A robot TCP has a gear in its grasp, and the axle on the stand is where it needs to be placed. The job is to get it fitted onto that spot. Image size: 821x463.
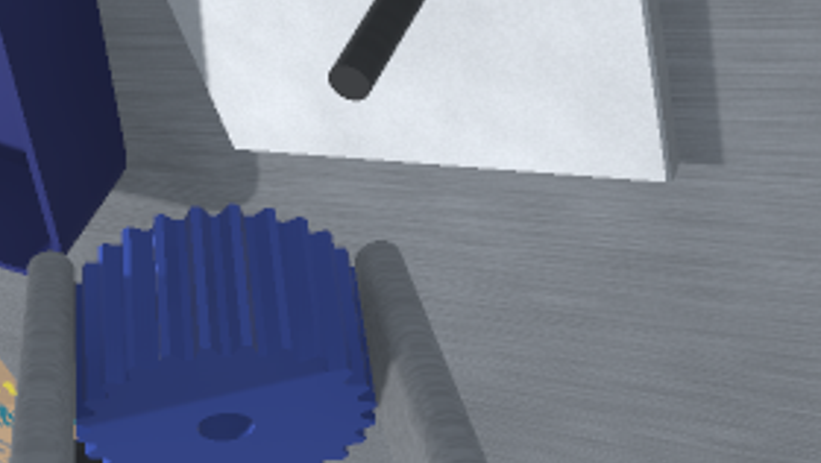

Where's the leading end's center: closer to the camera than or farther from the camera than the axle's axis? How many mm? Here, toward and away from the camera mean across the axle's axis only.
2.3 mm closer
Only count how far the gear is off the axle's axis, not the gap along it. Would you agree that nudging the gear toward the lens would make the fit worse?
Yes
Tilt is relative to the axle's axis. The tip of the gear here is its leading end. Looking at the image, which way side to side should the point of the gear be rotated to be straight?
Right
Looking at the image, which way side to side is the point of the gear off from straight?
Left
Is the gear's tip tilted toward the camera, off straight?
No.
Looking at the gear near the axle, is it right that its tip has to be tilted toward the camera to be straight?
Yes
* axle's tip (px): (349, 83)
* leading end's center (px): (214, 293)
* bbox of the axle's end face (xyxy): [328, 65, 370, 100]
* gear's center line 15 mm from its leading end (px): (222, 388)
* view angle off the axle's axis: 49°
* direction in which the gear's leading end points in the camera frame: [-0.03, -0.83, 0.55]
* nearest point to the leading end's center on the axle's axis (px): (215, 303)
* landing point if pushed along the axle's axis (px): (350, 72)
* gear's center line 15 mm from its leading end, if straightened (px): (162, 378)
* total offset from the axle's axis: 2.4 mm
